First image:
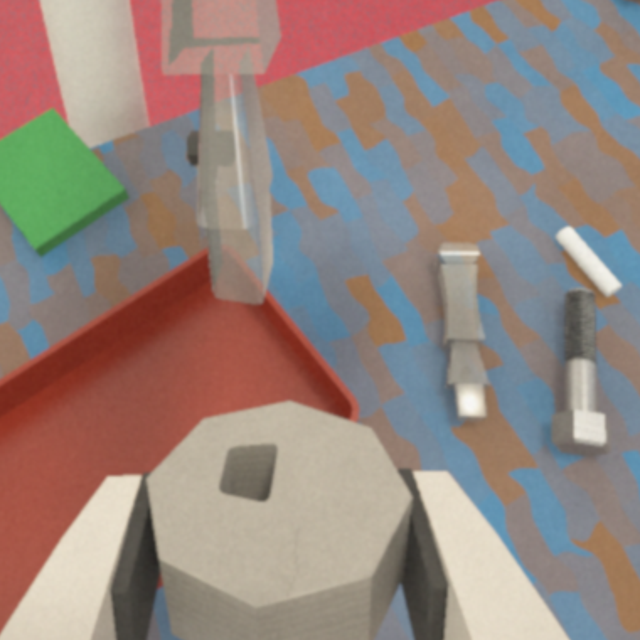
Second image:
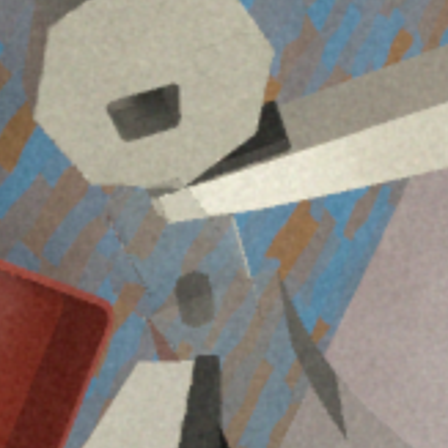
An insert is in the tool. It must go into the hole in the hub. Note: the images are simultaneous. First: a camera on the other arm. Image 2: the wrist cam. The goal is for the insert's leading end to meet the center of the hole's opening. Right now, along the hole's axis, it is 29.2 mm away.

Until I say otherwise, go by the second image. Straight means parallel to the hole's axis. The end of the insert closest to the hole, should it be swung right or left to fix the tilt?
It should be swung right.
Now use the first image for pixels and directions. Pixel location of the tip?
(243, 281)
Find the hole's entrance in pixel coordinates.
(248, 470)
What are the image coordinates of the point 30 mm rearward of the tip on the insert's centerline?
(226, 64)
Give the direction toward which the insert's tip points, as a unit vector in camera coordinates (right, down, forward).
[0.04, 0.84, 0.53]
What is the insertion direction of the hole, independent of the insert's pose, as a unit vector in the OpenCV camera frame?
[0.04, 0.88, 0.48]
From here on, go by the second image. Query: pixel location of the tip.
(147, 210)
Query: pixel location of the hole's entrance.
(147, 113)
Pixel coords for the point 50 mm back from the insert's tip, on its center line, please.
(284, 431)
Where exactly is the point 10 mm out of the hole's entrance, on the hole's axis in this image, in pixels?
(160, 139)
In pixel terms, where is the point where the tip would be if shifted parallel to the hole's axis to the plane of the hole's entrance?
(108, 125)
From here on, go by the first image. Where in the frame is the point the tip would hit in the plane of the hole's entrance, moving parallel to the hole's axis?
(254, 441)
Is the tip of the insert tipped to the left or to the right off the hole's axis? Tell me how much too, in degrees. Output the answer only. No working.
Right, 1 deg
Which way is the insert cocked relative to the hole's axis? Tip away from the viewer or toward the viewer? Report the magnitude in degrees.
Away, 4 deg
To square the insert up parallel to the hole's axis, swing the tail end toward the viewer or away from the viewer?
Away
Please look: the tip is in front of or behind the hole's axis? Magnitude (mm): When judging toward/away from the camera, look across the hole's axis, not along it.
Behind, 6.1 mm
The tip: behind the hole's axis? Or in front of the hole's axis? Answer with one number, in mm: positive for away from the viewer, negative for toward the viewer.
6.1
